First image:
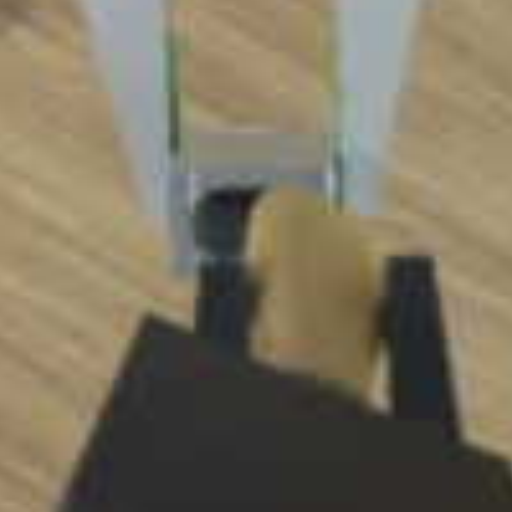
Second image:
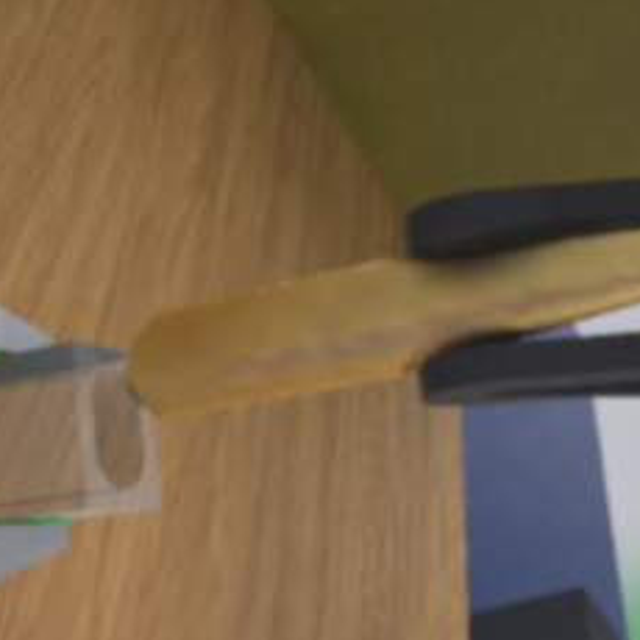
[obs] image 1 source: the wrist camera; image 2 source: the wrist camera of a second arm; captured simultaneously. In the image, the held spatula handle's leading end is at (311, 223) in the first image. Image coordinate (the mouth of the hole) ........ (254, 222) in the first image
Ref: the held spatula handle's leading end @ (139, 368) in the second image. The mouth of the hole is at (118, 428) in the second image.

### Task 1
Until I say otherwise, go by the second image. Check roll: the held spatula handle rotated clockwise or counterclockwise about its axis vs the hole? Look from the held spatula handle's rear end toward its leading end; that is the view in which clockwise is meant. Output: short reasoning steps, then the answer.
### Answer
Across its leading end, its midline runs from (132, 398) to (147, 340)
Matched to the hole, that would run from (143, 402) to (136, 335)
So it's rolled about 26° clockwise
Answer: Clockwise
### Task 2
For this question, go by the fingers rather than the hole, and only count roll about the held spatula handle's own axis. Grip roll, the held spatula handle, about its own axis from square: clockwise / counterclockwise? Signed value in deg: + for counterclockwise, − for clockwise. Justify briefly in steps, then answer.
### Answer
Across its leading end, its midline runs from (132, 398) to (147, 340)
Square in the fingers, that would run from (143, 402) to (136, 335)
So it's rolled about 26° clockwise
Answer: -26
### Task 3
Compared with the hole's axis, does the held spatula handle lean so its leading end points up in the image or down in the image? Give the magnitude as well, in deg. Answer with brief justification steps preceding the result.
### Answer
Leading end at (139, 368)
50 mm back along its center line: (484, 298)
If it were straight, that would be at (487, 302)
The difference has a component of 4.5 px up in the image
At about 8.65 px/mm, that's 4.5 / 8.65 = 0.5 mm
Its rear end leans asin(0.5 / 50) = 1° that way, so its leading end points down in the image
Answer: Down, 1 degree
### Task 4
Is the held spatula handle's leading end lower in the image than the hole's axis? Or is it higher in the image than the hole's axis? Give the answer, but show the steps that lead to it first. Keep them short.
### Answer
Leading end at (139, 368), hole at (118, 428)
Gap along the axis ≈ 4.9 mm
Pushed straight in, it lands at (110, 374)
Its miss has a component of 54.6 px up in the image
Scale that way ≈ 7.35 px/mm
Offset = 54.6 / 7.35 = 7.4 mm
Answer: Higher
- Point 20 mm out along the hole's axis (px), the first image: (248, 256)
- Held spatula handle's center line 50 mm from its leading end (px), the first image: (317, 319)
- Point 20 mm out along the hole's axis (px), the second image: (243, 407)
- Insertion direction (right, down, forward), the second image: [-0.94, 0.12, 0.33]
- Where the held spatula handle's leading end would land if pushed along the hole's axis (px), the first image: (311, 216)
